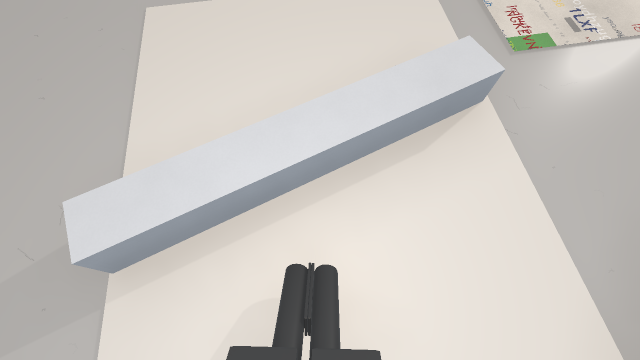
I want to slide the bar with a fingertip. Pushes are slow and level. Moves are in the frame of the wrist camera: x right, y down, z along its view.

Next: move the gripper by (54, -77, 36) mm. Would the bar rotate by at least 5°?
Yes.

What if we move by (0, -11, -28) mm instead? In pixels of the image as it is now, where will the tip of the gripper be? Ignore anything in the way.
(309, 262)
